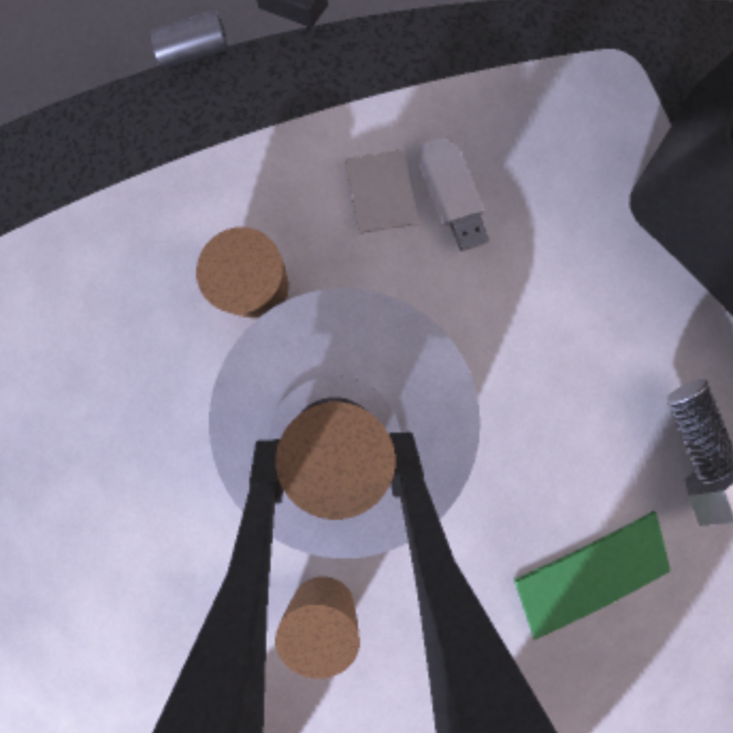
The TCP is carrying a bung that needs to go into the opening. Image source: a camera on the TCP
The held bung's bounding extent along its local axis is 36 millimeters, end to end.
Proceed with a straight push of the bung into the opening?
No. Tilt the bung's tail end 3° left, pivoting on its leading end. Then push it straight in.
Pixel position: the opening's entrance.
(334,443)
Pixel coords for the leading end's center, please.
(334,443)
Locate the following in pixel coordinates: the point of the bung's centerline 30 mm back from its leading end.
(335,458)
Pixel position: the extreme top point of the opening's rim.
(334,397)
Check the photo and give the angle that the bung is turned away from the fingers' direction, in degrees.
26°
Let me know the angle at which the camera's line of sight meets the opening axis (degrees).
6°
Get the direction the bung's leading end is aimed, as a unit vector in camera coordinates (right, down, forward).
[0.02, -0.01, 1.00]
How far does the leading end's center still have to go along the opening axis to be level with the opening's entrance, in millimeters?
Hard to tell when looking along the axis: about 0 to 14 mm. A look from the side would help.
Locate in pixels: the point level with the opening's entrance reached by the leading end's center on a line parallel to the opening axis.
(334,442)
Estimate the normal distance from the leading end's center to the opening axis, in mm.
0.2 mm
